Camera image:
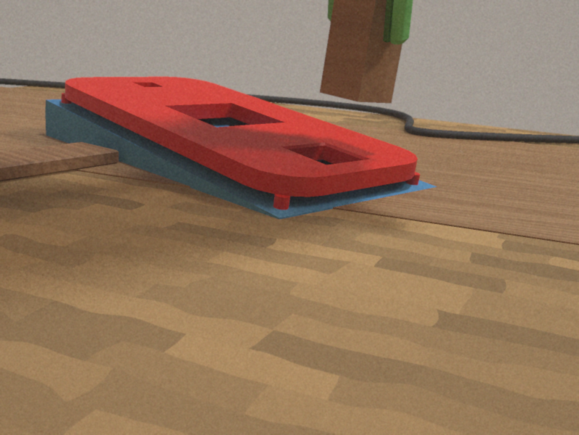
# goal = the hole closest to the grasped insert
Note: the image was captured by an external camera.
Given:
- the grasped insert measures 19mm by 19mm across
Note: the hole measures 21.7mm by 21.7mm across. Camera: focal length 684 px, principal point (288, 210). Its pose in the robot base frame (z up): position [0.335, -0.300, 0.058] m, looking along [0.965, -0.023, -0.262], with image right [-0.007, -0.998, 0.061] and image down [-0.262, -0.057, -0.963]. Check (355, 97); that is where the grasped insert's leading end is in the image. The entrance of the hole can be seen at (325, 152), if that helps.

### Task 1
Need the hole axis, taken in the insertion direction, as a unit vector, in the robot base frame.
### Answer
[0.08, 0.07, -0.99]
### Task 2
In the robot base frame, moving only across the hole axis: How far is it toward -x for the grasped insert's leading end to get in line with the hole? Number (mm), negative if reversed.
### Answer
+8
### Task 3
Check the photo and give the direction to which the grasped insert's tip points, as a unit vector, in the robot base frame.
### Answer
[0.01, 0.09, -1.00]
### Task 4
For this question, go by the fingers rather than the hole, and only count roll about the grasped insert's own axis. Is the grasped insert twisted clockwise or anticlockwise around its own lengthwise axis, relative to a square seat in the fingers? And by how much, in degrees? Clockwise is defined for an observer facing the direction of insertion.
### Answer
1° clockwise
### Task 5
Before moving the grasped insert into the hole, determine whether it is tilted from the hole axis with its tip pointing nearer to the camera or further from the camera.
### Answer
Nearer
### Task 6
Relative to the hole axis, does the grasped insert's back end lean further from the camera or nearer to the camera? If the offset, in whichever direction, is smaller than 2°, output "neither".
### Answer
Further
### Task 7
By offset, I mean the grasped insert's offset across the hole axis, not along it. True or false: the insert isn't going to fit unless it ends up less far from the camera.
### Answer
True
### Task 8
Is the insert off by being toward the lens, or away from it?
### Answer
Away from the lens, 9 mm.
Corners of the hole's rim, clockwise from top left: (284, 147), (325, 143), (366, 158), (326, 163)
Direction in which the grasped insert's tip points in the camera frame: [-0.15, 0.95, 0.26]
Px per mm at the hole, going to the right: 2.7
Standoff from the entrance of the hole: 20 mm
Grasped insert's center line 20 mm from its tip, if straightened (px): (364, 43)
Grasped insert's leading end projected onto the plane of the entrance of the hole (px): (346, 150)
